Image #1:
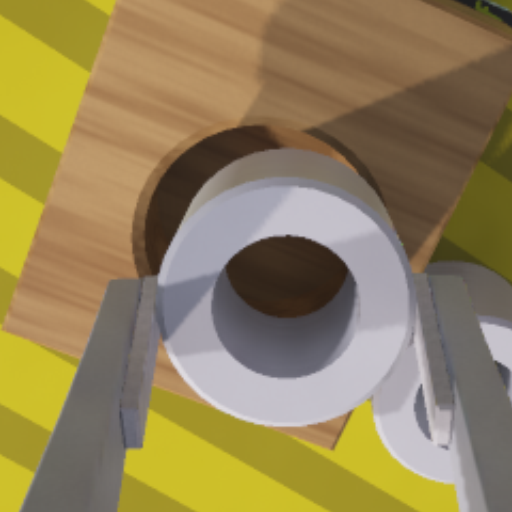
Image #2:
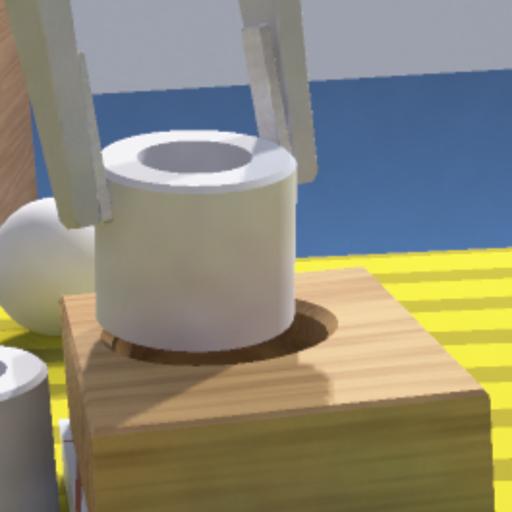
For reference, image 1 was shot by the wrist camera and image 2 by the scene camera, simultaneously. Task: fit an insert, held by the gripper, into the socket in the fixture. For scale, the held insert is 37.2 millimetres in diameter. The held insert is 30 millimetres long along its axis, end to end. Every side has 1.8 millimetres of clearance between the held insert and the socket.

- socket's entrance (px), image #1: [261, 244]
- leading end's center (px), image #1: [287, 258]
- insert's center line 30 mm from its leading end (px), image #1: [286, 307]
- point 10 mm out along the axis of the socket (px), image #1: [260, 264]
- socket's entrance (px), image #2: [218, 327]
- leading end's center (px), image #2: [194, 311]
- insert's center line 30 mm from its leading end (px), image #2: [194, 157]
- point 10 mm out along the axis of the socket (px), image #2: [215, 275]
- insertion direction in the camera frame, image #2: [0.08, 0.99, 0.15]
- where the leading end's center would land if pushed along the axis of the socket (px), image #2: [195, 330]
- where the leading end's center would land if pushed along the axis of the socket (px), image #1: [286, 250]
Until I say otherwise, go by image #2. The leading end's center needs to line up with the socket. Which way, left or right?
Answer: right
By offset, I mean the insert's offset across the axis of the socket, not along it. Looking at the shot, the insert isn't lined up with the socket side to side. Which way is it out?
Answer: Left
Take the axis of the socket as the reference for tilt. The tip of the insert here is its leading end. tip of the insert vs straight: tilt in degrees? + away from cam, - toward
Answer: +6°
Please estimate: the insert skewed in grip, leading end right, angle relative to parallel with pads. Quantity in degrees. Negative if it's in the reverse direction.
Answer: 0
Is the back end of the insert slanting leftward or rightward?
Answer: It slants rightward.
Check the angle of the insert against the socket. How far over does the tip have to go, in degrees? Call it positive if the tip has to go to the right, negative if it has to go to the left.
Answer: +4°
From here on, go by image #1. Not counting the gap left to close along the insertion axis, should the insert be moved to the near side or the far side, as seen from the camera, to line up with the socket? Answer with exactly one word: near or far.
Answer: near
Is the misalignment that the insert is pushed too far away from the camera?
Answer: Yes
